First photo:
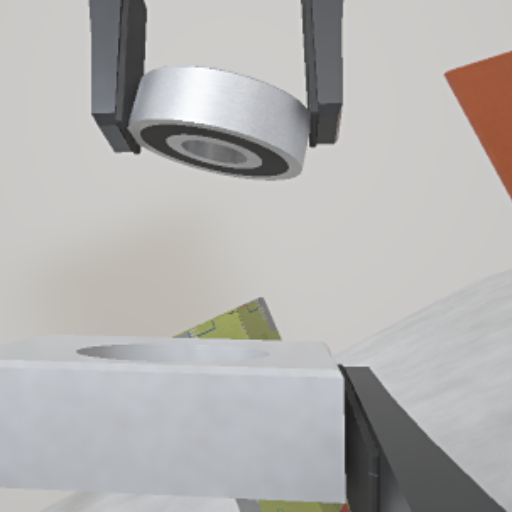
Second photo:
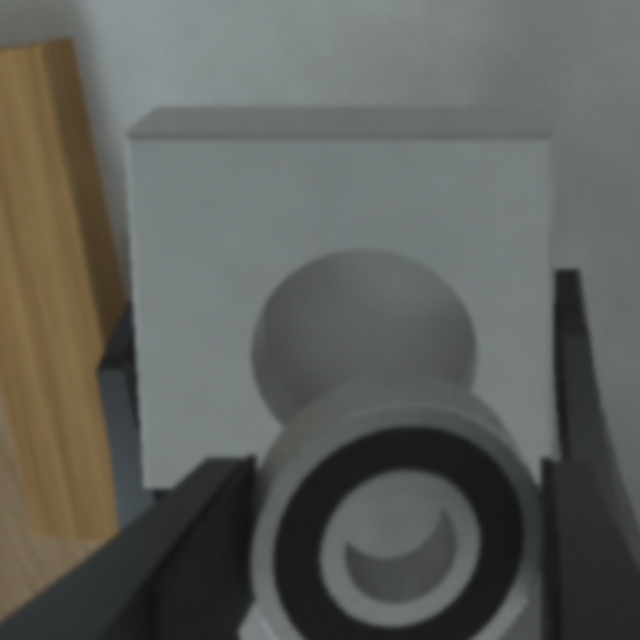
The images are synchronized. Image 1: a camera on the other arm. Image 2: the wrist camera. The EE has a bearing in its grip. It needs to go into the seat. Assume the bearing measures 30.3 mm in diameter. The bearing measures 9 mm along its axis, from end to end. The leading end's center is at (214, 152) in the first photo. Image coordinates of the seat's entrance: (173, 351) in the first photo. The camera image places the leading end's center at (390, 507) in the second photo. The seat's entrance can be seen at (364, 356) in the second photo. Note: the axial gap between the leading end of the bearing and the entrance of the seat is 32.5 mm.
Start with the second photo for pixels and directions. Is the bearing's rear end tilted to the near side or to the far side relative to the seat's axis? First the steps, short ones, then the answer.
Leading end at (390, 507)
10 mm back along its center line: (402, 553)
If it were straight, that would be at (383, 564)
The difference has a component of 12.5 px to the near side
At about 8.96 px/mm, that's 12.5 / 8.96 = 1.4 mm
Its rear end leans asin(1.4 / 10) = 8° that way, so its leading end points to the far side
So: near side

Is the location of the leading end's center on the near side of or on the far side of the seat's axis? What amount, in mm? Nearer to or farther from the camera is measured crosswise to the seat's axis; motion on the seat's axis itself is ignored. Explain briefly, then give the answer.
The second photo: leading end at (390, 507), seat at (364, 356)
The first photo: leading end at (214, 152), seat at (173, 351)
Let g be the gap along the axis, d the offset away from the second photo's camera, and s the offset to the right in the second photo
s ≈ 6.2 mm
In the second photo it looks 15.0 mm out along the axis: 0.44 g + 0.9 d - 0.04 s = 15.0
In the first photo it looks 32.1 mm out along the axis: 1.0 g - 0.08 d - 0.03 s = 32.1
Solving: g = 32.4 mm, d = 1.1 mm
So: far side, 1.1 mm

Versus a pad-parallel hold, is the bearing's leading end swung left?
yes

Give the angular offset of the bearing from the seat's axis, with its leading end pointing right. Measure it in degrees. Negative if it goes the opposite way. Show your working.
Leading end at (390, 507)
10 mm back along its center line: (402, 553)
If it were straight, that would be at (383, 564)
The difference has a component of 16.9 px right
At about 9.9 px/mm, that's 16.9 / 9.9 = 1.7 mm
Its rear end leans asin(1.7 / 10) = 10° that way, so its leading end points left
So: -10

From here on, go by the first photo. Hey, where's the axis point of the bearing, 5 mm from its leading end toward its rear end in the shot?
(220, 124)

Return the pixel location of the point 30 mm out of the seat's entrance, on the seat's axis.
(180, 168)

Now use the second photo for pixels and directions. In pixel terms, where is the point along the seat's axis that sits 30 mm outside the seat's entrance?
(338, 477)

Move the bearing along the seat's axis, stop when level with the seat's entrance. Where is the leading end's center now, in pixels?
(407, 370)

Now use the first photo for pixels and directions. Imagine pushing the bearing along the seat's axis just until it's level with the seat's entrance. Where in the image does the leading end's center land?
(208, 353)

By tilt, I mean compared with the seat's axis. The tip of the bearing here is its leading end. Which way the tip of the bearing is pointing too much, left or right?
It points too much to the left.

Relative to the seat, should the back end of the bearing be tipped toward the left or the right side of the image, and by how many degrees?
Toward the left side, 12 degrees
